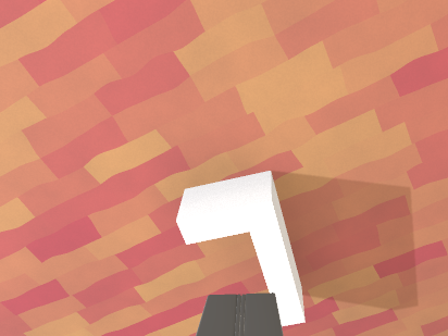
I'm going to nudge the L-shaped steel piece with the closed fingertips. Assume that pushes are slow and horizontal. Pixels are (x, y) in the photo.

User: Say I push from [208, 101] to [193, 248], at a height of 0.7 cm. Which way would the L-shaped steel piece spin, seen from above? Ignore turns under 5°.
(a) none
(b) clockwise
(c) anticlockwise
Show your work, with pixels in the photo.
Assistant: In the photo, it goes mostly down.
The center of mass is at [259, 241]. Projected to the push's height, it's at [260, 231].
The push's line passes left of the center of mass.
Pushing down, left of the center of mass, turns it counterclockwise.
Answer: c
